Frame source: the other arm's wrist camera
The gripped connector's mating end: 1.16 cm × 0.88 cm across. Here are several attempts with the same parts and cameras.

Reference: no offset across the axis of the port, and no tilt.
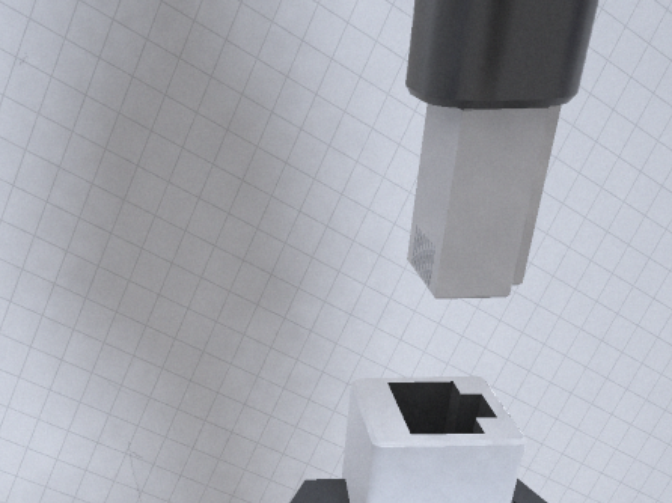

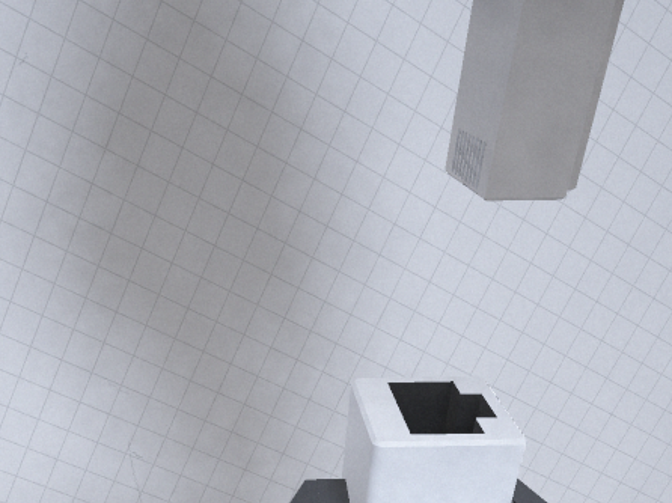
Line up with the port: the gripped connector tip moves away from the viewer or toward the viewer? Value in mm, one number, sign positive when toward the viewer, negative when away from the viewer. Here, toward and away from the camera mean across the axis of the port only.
0
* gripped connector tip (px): (500, 185)
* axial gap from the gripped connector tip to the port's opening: 21 mm

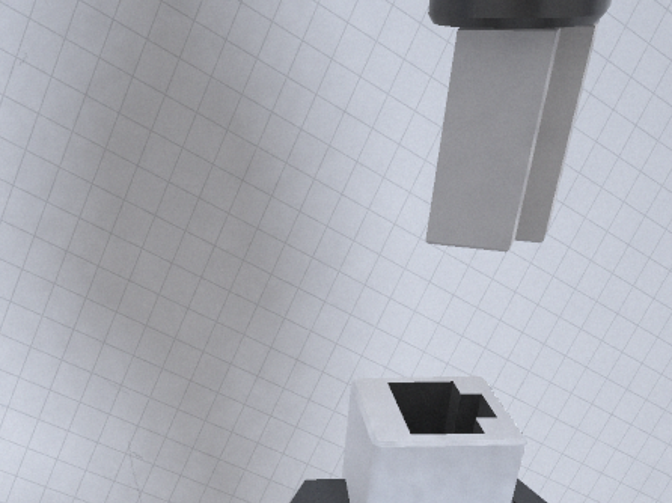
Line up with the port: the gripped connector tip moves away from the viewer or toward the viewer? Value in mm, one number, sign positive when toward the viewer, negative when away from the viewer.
-4
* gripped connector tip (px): (478, 228)
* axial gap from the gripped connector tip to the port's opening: 19 mm

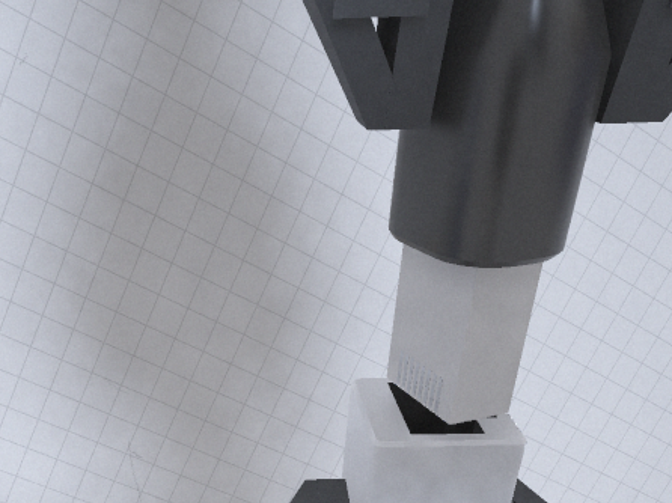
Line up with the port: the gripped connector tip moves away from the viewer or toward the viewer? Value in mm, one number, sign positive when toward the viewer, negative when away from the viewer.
-1
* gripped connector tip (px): (444, 396)
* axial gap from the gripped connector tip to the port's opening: 2 mm

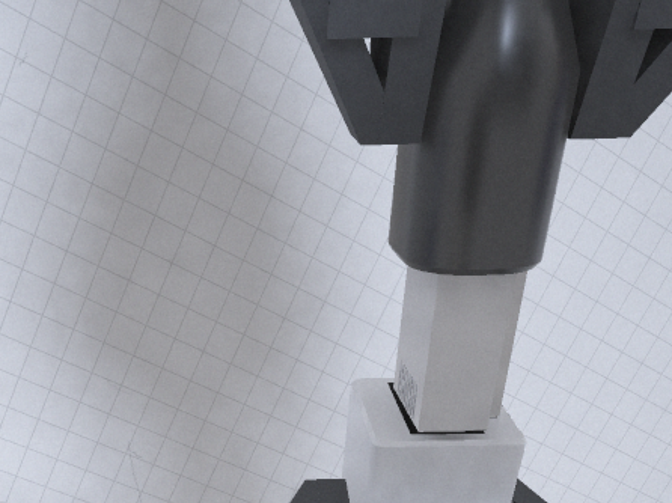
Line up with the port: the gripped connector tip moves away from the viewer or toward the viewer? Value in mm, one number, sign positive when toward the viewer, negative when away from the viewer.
-2
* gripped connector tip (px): (436, 409)
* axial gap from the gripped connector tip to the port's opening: 1 mm

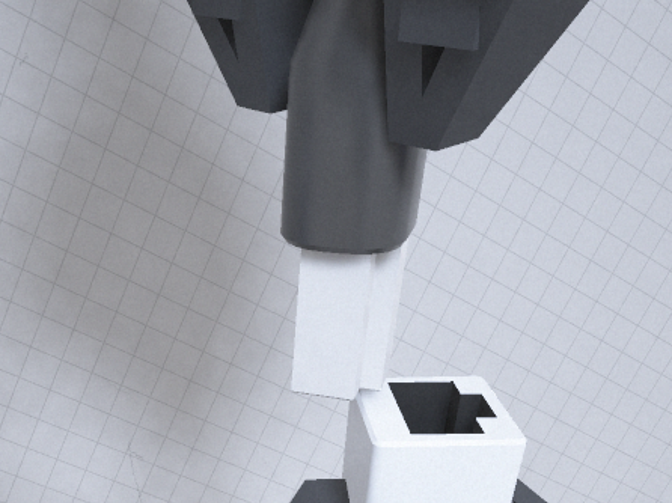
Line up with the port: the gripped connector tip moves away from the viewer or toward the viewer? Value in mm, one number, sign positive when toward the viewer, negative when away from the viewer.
3
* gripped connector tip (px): (334, 376)
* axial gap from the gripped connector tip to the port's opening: 1 mm

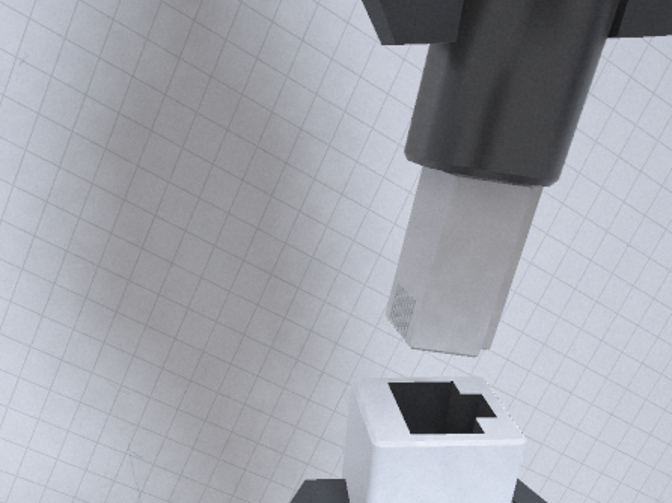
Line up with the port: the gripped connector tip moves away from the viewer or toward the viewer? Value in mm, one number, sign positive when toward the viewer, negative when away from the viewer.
0
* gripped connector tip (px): (428, 336)
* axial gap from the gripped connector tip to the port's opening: 7 mm

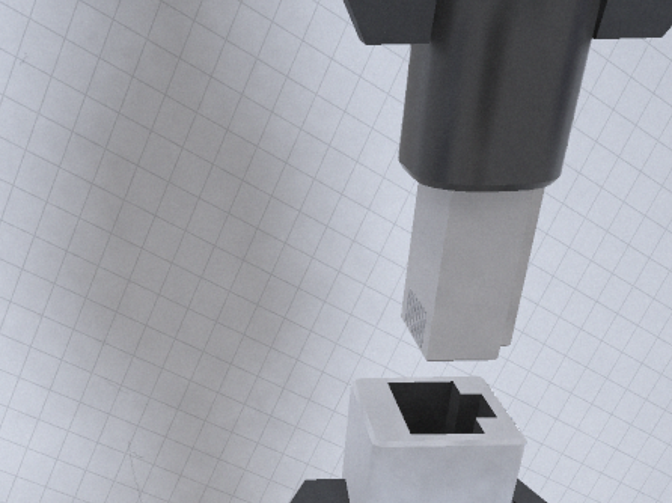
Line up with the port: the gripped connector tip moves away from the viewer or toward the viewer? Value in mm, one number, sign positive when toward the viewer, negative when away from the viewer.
0
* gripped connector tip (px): (445, 338)
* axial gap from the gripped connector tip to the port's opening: 7 mm
